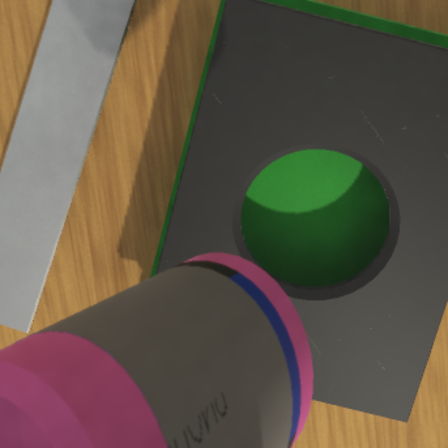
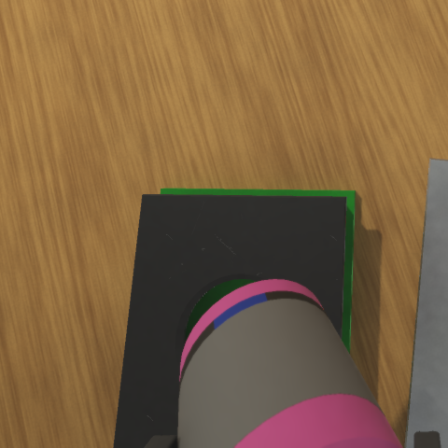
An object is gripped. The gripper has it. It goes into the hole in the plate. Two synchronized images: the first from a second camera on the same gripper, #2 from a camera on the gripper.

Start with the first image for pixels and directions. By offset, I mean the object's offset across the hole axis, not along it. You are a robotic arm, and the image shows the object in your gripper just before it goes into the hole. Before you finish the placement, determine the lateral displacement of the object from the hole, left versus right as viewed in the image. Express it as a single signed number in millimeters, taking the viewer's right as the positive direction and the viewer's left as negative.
-21 mm
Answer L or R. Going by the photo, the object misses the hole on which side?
L
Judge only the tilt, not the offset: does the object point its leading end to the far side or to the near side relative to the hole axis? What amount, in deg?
far side, 22 deg
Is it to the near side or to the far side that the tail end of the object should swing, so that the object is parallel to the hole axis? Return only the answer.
far side
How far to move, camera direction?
6 mm toward the camera.
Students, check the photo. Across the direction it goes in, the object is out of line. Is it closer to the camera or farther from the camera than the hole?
Farther
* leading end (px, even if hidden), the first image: (228, 351)
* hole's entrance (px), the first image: (316, 223)
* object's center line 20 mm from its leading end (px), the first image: (169, 402)
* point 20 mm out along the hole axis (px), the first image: (327, 279)
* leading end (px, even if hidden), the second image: (257, 341)
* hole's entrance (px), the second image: (236, 337)
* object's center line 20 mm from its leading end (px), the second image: (272, 396)
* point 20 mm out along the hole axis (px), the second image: (206, 369)
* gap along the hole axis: 30 mm
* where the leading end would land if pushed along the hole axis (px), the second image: (291, 300)
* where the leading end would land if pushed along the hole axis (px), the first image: (234, 250)
